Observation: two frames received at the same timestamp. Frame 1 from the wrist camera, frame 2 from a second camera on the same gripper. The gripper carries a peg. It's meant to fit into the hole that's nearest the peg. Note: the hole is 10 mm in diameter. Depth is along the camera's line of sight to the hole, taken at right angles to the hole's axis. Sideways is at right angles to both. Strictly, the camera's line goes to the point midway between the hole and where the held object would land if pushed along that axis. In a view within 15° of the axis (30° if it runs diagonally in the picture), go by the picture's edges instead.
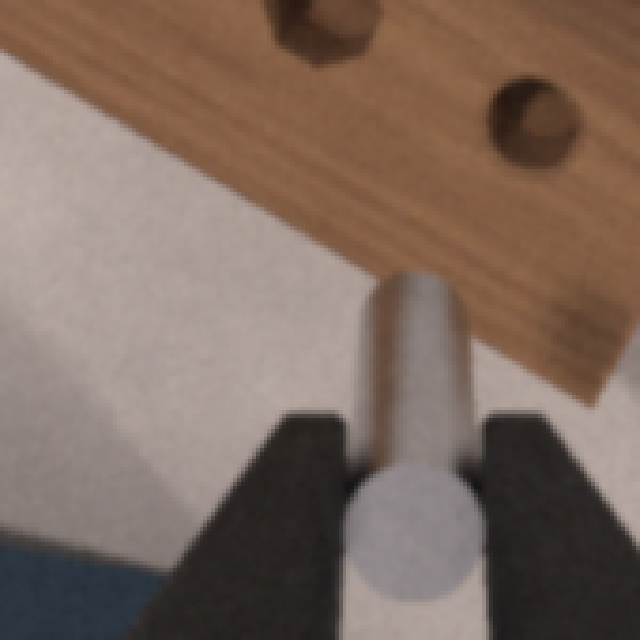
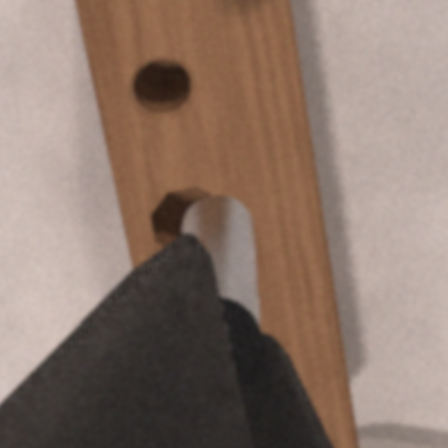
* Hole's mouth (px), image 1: (530, 126)
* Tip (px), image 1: (414, 327)
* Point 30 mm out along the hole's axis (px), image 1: (484, 232)
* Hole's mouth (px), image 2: (162, 89)
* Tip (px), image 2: (218, 229)
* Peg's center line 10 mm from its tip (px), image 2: (217, 258)
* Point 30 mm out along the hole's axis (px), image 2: (177, 169)
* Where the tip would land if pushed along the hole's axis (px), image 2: (187, 95)
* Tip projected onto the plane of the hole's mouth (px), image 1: (497, 148)
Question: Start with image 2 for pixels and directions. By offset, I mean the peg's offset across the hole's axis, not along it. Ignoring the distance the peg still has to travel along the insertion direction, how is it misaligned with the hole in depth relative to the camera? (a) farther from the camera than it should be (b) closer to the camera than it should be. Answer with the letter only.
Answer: a
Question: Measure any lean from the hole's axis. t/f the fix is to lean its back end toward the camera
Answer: false
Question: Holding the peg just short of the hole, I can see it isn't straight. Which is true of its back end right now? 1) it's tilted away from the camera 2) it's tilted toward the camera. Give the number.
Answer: 2
